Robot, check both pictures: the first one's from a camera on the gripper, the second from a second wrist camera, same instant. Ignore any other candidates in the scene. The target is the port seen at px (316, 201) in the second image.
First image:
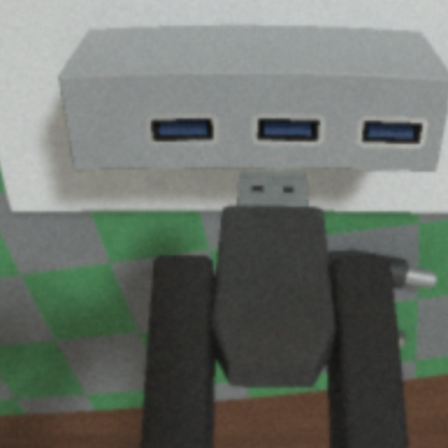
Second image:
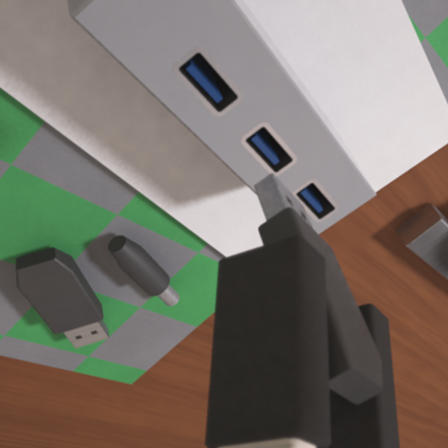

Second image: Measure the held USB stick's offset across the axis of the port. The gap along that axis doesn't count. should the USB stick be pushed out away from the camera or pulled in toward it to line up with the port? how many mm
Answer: pushed out away from the camera, 24.4 mm
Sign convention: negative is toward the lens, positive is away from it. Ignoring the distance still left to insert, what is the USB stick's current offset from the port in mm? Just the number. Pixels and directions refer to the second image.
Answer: -24.4
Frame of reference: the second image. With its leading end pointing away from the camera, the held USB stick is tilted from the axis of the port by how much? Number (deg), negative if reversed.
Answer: 1
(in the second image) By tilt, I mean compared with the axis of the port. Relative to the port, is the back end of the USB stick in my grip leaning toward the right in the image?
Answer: No
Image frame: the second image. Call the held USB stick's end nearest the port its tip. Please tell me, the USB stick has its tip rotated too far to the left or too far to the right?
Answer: Too far to the right.
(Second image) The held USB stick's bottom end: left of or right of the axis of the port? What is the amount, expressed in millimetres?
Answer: Left, 6.7 mm
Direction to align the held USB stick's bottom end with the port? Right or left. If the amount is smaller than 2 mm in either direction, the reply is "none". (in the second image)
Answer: Right
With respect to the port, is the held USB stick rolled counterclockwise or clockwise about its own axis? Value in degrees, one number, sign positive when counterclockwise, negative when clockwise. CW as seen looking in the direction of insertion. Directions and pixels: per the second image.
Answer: 0
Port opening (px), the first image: (392, 132)
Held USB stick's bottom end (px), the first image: (272, 181)
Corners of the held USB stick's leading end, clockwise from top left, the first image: (239, 170), (306, 171), (304, 192), (239, 190)
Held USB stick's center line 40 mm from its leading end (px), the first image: (272, 353)
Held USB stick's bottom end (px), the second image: (279, 195)
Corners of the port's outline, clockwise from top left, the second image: (295, 194), (312, 181), (335, 208), (319, 219)
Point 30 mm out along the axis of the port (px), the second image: (362, 291)
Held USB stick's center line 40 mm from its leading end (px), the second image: (346, 365)
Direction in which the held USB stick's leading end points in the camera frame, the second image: [-0.27, -0.74, 0.62]
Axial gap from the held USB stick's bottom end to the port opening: 17.2 mm
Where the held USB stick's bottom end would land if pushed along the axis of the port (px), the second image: (255, 144)
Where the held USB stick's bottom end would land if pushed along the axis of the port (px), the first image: (270, 135)
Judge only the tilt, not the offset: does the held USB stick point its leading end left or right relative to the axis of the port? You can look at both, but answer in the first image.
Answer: Right
